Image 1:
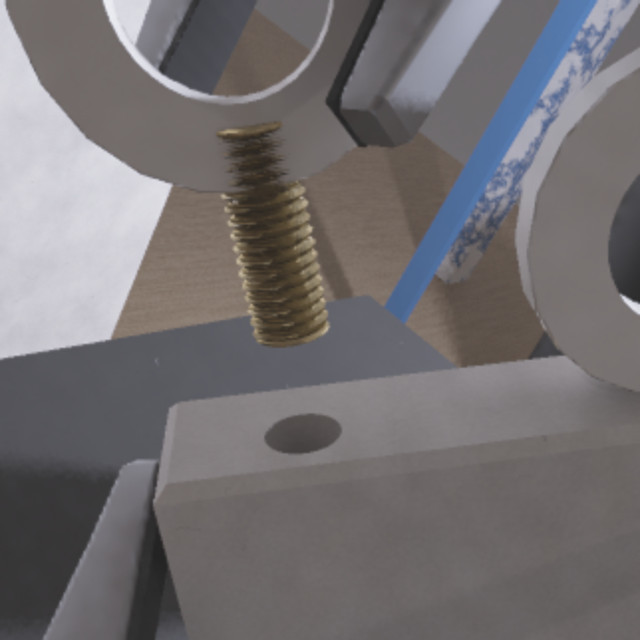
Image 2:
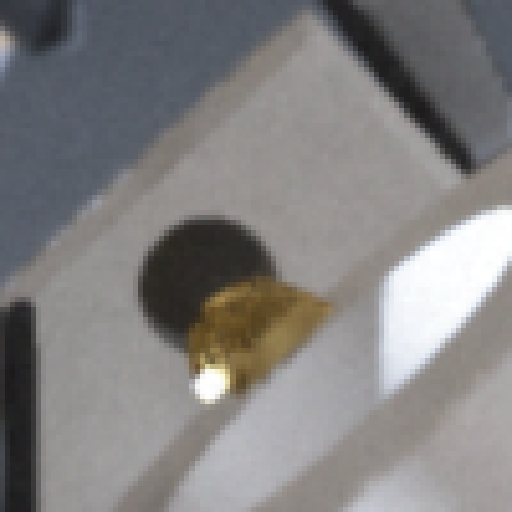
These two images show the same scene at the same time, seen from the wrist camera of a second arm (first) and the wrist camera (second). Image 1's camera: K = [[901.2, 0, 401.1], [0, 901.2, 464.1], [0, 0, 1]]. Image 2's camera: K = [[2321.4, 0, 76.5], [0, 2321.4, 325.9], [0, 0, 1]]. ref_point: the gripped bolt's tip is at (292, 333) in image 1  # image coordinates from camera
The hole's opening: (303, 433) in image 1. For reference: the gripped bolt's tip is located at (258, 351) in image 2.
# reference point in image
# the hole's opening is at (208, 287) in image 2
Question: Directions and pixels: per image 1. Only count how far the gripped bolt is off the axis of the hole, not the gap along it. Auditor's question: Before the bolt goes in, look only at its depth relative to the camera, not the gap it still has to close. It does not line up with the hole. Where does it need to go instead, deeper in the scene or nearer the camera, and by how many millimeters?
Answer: Nearer the camera, 4.6 mm
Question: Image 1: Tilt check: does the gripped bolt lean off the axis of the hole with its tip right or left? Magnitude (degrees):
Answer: 3° right
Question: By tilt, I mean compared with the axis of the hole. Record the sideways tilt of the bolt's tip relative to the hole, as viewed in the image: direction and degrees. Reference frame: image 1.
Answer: Right, 3°
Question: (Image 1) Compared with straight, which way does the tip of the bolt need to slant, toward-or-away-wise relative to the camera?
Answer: Away from the camera
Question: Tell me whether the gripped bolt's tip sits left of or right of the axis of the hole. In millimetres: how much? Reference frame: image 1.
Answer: 0.5 mm right
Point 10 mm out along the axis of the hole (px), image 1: (293, 365)
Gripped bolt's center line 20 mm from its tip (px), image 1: (260, 175)
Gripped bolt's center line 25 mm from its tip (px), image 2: (321, 389)
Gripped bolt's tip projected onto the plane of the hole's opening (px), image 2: (248, 337)
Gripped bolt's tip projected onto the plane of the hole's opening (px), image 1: (304, 415)
